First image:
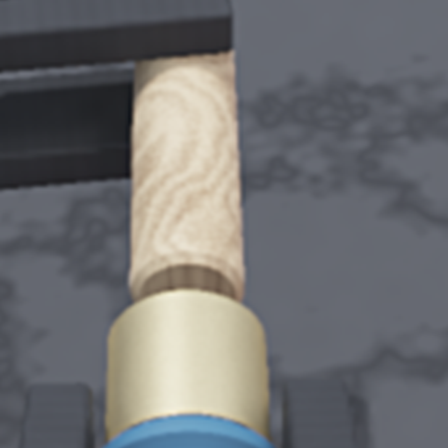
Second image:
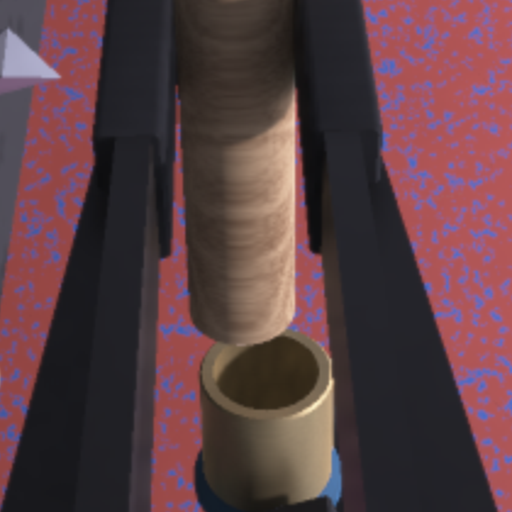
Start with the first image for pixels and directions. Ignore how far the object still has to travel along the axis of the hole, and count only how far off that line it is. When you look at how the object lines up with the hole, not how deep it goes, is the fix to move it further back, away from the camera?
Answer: No

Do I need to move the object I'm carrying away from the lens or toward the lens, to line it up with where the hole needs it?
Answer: I need to move it toward the lens.

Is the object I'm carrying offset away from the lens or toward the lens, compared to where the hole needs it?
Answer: It's offset away from the lens.
